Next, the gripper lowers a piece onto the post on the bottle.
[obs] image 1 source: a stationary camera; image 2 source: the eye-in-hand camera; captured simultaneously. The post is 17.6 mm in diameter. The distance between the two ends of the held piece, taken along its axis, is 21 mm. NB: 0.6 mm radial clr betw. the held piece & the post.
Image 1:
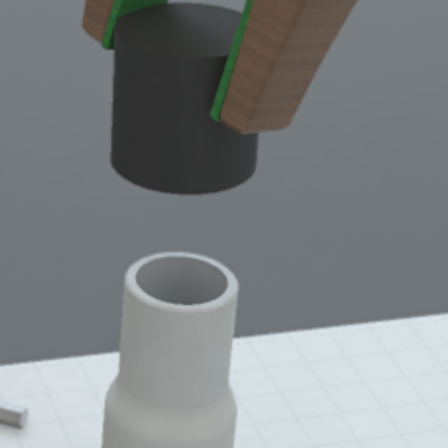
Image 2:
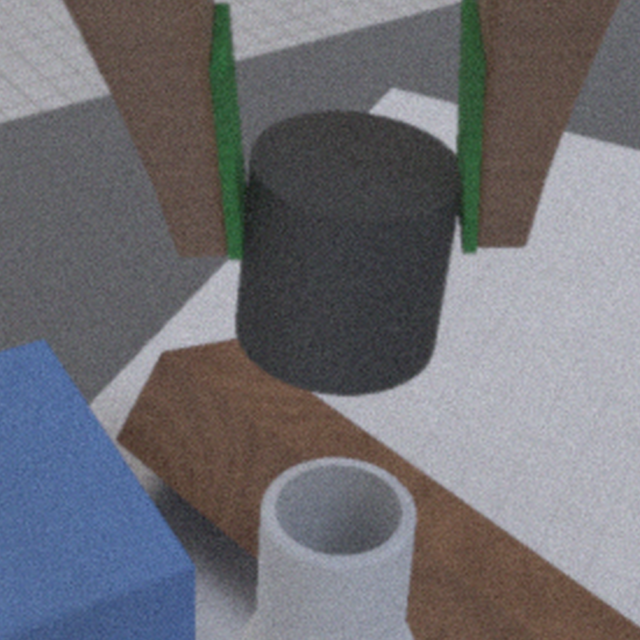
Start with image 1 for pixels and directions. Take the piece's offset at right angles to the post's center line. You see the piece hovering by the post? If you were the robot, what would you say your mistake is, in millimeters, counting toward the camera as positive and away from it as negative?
+3.5 mm

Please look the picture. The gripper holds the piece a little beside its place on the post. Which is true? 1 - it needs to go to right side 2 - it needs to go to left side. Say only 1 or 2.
1

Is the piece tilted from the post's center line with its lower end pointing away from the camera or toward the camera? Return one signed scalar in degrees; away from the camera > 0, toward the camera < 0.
-2

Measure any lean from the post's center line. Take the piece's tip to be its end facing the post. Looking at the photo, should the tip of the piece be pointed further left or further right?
It should be pointed further left.

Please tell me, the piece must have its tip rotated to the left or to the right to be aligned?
To the left.
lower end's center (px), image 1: (183, 163)
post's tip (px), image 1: (181, 280)
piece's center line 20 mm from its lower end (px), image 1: (189, 38)
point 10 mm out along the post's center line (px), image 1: (186, 223)
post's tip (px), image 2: (338, 508)
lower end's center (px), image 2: (335, 332)
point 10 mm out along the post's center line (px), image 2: (343, 440)
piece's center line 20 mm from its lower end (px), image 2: (356, 175)
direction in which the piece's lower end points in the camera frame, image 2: [-0.12, 0.87, 0.48]
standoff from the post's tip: 22.1 mm
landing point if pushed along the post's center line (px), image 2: (325, 487)
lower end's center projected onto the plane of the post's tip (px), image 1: (172, 291)

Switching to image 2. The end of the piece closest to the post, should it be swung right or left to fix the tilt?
It should be swung right.
